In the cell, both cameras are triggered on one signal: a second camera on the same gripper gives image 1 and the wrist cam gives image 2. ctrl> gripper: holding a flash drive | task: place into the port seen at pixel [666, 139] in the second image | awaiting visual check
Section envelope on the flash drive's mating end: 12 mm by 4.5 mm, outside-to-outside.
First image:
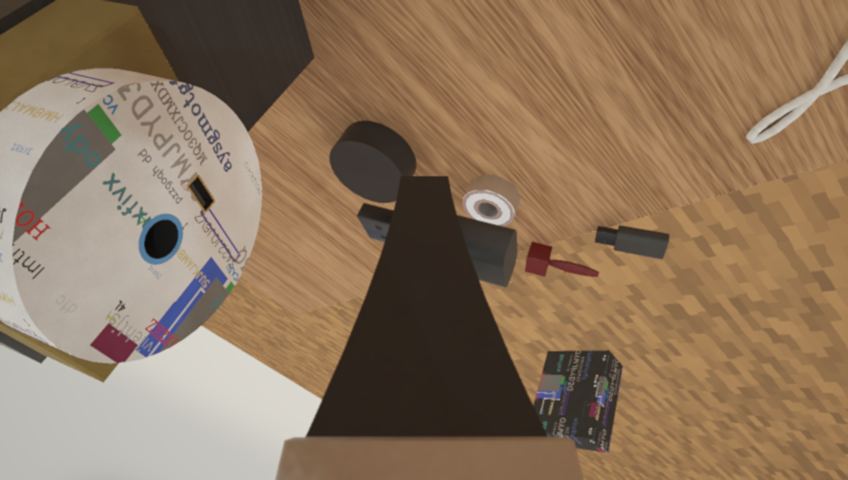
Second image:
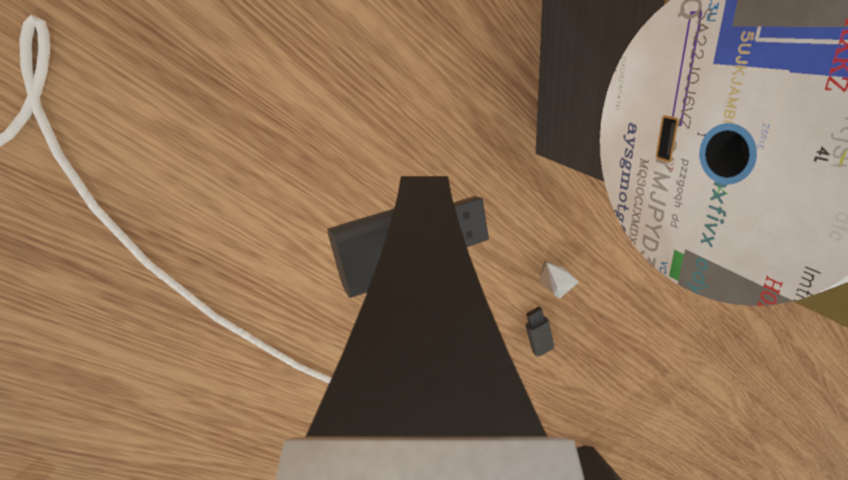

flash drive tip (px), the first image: x=366, y=220
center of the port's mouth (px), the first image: x=201, y=193
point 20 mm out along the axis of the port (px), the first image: x=251, y=208
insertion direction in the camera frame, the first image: [-0.93, -0.27, 0.27]
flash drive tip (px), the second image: x=482, y=217
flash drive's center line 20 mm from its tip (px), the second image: x=415, y=239
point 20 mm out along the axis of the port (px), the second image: x=613, y=149
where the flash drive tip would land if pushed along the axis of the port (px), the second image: x=661, y=176
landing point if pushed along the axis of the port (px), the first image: x=184, y=169
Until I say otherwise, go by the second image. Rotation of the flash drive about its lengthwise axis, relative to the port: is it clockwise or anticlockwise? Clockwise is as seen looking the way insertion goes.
anticlockwise
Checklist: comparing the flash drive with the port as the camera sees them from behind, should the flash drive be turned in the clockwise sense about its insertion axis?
Yes
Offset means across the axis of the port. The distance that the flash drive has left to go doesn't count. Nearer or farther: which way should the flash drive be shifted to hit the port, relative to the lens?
Nearer
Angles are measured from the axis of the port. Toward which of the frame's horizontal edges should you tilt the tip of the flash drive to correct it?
Toward the bottom edge
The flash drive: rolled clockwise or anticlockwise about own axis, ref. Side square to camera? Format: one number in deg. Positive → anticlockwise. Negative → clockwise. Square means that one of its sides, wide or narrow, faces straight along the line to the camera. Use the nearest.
-19
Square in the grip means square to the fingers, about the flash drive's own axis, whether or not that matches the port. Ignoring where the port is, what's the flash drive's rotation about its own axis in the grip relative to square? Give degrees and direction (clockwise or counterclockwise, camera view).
23° counterclockwise
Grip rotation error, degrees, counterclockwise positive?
+23°
